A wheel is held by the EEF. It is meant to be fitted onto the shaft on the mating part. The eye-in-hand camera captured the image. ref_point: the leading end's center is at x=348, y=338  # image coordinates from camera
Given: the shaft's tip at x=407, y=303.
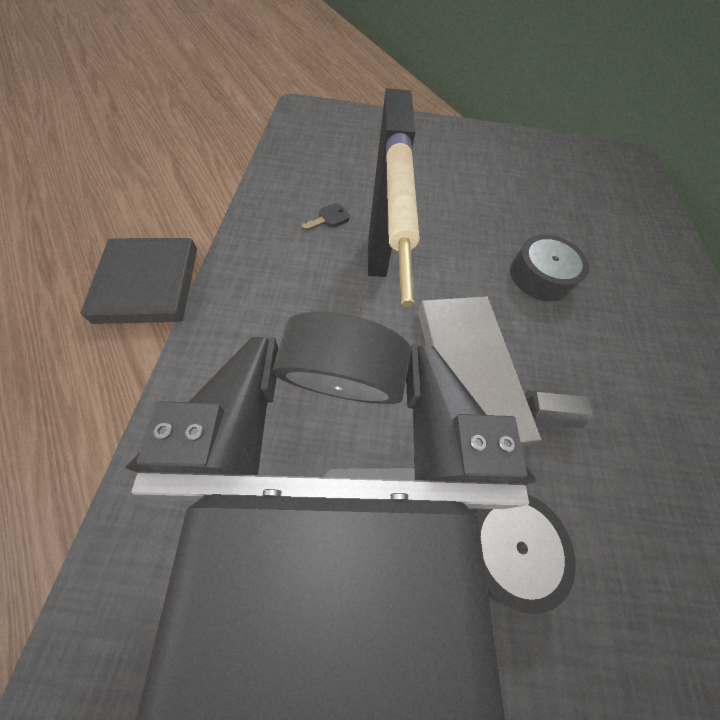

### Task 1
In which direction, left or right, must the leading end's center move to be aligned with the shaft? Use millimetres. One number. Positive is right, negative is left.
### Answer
22

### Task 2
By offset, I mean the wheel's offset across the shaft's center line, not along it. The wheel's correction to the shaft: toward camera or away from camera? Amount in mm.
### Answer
Toward camera, 13 mm.

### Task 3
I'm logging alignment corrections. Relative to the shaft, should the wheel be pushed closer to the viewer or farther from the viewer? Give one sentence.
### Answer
It should be pushed closer to the viewer.

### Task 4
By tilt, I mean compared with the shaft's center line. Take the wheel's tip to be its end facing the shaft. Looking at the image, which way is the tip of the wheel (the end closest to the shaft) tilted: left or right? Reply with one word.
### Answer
right

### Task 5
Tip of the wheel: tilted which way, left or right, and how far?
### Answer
11° to the right

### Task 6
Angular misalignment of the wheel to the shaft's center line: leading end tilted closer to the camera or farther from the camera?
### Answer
closer

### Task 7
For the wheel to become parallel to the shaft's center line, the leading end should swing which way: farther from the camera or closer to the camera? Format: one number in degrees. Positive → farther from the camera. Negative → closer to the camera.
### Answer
11

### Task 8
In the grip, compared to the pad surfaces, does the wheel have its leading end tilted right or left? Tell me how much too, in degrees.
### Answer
right, 10°

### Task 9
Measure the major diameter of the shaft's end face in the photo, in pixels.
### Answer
13 px

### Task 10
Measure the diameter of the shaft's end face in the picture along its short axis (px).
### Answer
8 px

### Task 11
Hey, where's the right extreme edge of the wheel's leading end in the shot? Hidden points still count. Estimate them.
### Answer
x=411, y=349

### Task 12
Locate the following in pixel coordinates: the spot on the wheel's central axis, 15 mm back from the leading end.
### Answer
x=340, y=376

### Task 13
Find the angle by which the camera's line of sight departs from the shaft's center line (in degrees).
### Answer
53°

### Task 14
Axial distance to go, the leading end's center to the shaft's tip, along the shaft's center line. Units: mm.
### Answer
6 mm

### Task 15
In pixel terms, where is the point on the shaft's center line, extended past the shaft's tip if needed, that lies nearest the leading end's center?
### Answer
x=408, y=318

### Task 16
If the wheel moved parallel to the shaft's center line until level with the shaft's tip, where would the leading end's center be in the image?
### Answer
x=349, y=324
